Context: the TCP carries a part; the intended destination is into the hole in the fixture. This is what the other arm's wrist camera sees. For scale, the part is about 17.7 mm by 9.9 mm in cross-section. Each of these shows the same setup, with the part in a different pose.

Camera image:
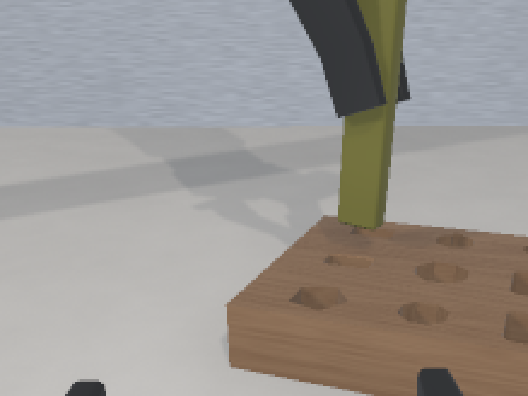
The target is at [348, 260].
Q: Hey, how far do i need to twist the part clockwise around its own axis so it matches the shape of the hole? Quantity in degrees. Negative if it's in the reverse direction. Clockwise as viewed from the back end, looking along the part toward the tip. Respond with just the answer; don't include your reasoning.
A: -11.6
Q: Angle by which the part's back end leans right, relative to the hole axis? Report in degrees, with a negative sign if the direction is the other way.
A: 3.0
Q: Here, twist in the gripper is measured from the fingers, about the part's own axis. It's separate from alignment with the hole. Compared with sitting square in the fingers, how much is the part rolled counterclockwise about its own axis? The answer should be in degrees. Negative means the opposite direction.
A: 5.7
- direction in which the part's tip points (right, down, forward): [-0.04, 0.90, 0.43]

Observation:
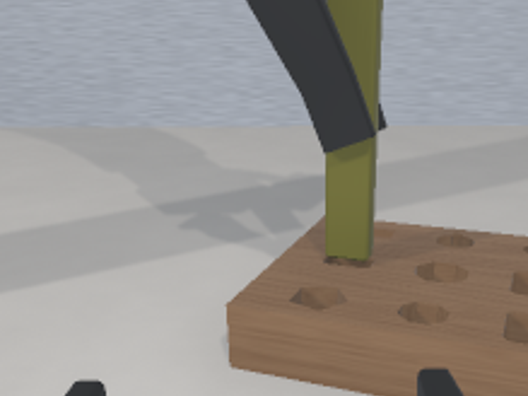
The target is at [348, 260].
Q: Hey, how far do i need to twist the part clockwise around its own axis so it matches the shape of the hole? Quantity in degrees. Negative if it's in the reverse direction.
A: 0.0
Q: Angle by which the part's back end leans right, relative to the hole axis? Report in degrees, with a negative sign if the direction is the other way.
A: 0.0
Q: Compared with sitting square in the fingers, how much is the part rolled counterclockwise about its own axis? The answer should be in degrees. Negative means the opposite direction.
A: 0.0
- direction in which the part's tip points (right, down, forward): [0.01, 0.91, 0.42]

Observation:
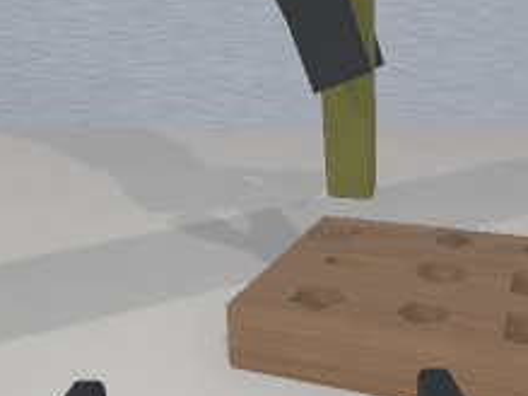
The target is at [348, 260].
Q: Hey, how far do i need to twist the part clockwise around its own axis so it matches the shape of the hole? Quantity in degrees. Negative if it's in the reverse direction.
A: 5.2
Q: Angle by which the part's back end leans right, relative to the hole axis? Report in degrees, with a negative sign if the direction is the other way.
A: -2.8
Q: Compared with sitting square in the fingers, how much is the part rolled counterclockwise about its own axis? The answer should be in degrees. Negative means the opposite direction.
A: 0.1
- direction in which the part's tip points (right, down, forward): [0.08, 0.75, 0.66]

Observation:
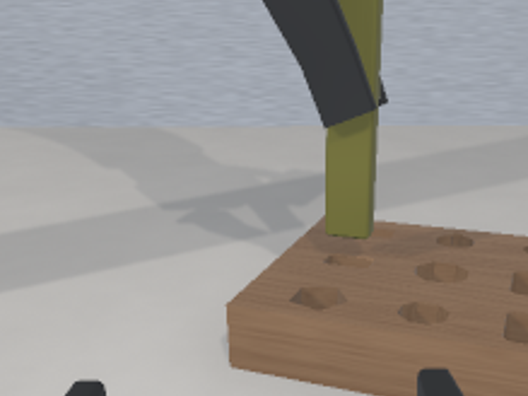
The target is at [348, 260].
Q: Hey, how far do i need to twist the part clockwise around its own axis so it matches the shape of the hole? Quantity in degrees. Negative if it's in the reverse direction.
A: 0.0
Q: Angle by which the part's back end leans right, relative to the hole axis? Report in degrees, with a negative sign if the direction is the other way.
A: 0.1
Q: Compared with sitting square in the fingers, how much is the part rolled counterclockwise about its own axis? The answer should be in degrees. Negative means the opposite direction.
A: 0.0
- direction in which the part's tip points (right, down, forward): [0.01, 0.91, 0.42]

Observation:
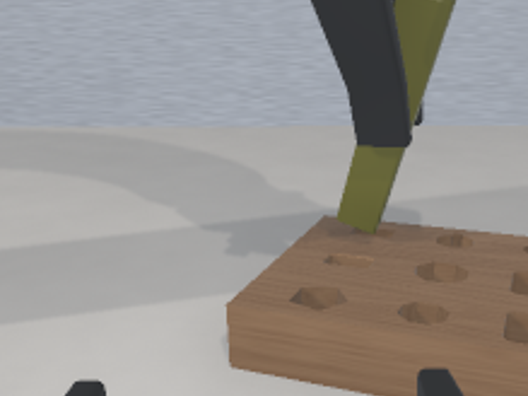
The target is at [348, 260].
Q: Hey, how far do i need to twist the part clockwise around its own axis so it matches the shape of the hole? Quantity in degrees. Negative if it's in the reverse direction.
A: 0.0
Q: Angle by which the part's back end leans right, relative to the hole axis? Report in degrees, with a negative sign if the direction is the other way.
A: 11.6
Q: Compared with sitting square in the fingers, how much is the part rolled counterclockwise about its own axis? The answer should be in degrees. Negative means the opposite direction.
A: 0.0
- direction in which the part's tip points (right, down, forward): [-0.16, 0.66, 0.74]

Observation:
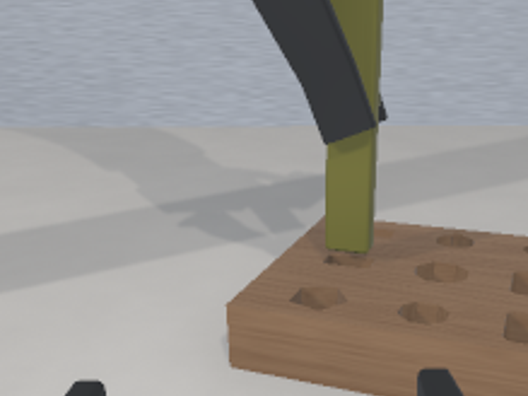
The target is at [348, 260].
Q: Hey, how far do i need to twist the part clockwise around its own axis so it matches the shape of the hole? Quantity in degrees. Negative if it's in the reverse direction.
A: 0.0
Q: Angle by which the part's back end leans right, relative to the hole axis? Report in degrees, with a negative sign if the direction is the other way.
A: 0.1
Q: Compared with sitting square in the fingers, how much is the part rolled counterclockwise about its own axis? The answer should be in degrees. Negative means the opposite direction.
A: 0.0
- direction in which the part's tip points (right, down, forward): [0.01, 0.91, 0.42]

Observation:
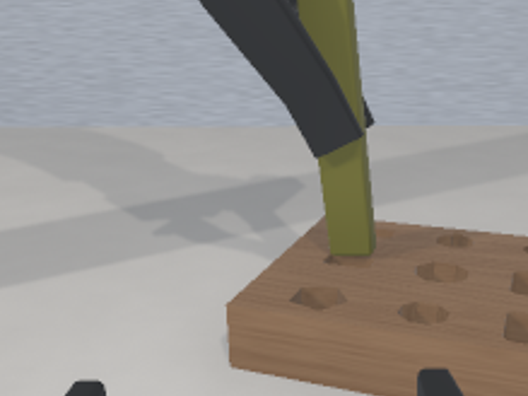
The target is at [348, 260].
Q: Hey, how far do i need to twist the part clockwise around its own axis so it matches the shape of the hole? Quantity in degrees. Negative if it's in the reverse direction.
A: 0.0
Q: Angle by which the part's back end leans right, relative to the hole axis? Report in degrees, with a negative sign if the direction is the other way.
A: -7.3
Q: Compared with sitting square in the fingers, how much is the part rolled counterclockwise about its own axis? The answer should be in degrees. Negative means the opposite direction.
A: 0.0
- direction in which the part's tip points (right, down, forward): [0.14, 0.88, 0.46]

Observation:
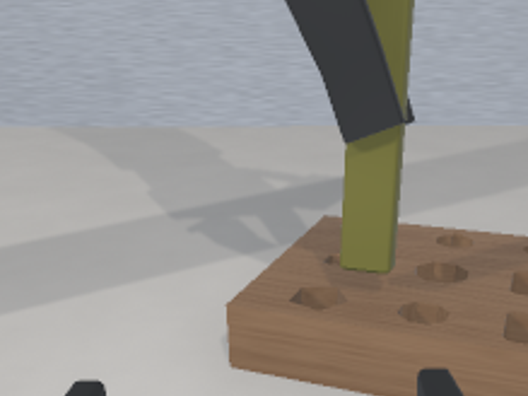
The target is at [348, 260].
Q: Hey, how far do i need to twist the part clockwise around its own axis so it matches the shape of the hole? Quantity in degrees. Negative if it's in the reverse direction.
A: 0.0
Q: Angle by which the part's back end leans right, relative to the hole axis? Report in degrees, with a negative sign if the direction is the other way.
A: 1.5
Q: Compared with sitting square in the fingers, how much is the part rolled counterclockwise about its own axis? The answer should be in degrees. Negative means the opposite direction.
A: 0.0
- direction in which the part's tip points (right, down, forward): [-0.03, 0.96, 0.29]
